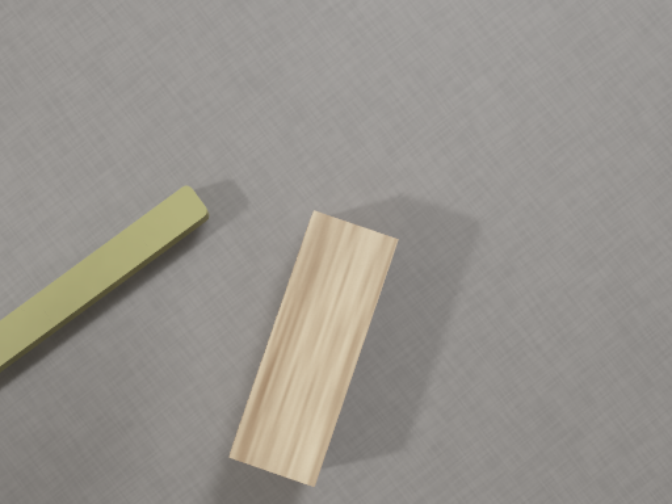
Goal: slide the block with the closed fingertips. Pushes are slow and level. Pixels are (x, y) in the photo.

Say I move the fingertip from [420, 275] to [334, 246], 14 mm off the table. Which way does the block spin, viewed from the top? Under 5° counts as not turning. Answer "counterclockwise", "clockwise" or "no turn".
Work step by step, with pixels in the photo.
In the photo, it goes mostly left.
The center of mass is at [311, 346].
The push's line passes above the center of mass.
Pushing left, above the center of mass, turns it counterclockwise.
Answer: counterclockwise
